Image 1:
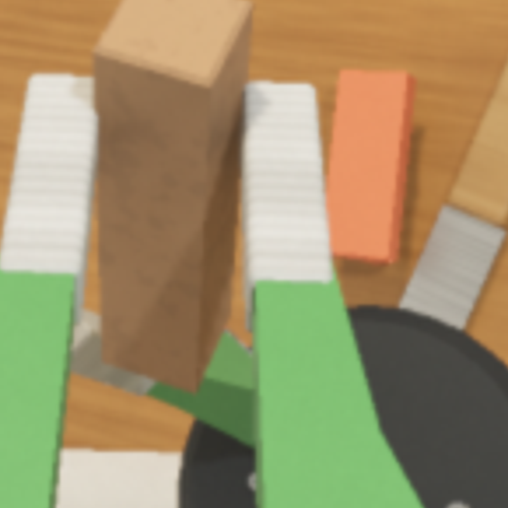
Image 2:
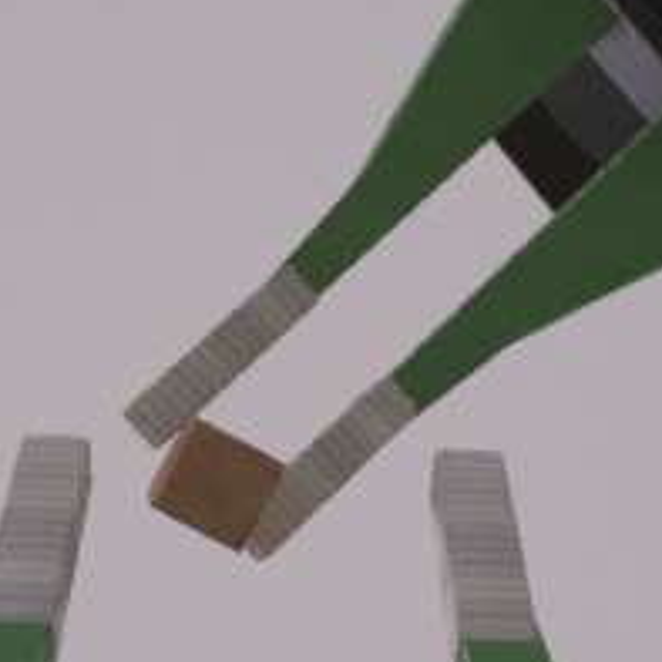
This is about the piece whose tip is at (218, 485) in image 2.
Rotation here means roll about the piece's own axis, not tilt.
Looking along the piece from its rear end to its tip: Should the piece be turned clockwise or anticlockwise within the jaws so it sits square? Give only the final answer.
Anticlockwise
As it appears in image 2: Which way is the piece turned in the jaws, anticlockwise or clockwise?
Anticlockwise
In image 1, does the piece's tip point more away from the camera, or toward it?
Away
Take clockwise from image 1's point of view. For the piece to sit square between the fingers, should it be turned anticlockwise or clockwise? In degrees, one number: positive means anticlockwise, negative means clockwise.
+20
